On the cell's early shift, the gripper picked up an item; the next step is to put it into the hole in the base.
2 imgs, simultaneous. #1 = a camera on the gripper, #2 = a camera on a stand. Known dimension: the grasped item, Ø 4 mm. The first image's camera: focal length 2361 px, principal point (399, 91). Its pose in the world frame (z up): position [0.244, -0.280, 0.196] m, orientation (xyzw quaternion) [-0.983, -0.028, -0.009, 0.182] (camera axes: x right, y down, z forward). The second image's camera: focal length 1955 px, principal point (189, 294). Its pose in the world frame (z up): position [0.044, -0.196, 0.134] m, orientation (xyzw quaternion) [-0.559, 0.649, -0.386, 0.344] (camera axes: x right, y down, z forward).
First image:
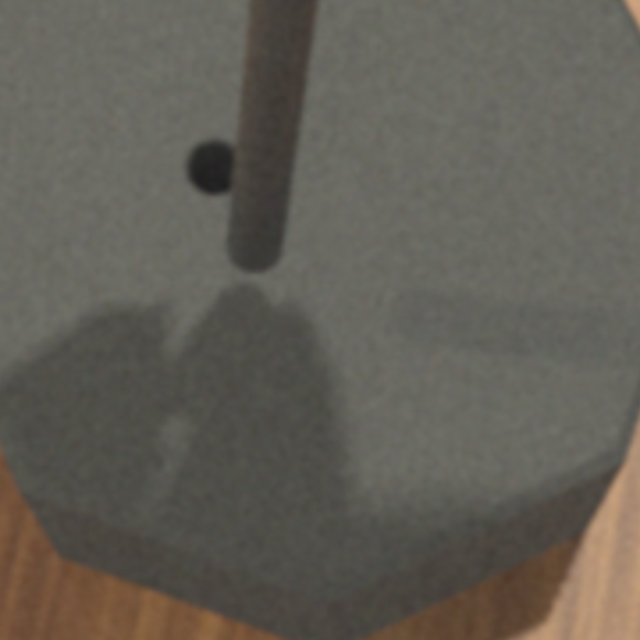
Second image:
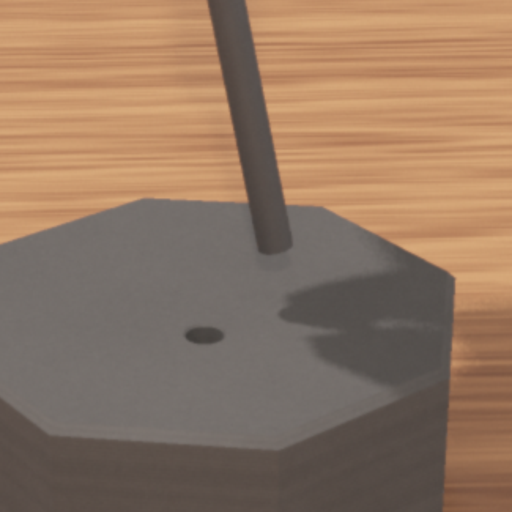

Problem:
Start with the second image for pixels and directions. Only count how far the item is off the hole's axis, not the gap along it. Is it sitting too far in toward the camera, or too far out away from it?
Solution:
Too far out away from it

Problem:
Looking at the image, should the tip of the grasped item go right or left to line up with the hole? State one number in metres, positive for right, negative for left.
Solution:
-0.0079

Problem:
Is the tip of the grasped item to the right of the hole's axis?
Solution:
Yes

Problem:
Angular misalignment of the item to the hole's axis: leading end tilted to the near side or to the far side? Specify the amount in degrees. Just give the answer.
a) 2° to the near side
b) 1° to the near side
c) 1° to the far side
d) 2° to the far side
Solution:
a

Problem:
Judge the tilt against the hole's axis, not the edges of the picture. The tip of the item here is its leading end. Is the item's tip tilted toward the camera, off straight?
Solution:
Yes.
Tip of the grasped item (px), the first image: (254, 248)
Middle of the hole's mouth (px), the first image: (215, 167)
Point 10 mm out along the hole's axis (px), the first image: (209, 120)
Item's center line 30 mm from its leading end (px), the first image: (282, 18)
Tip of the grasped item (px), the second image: (275, 246)
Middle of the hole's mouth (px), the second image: (204, 333)
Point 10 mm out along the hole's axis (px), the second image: (203, 253)
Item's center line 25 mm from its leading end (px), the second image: (233, 35)
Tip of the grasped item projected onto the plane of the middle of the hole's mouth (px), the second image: (275, 311)
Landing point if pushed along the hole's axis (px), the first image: (257, 281)
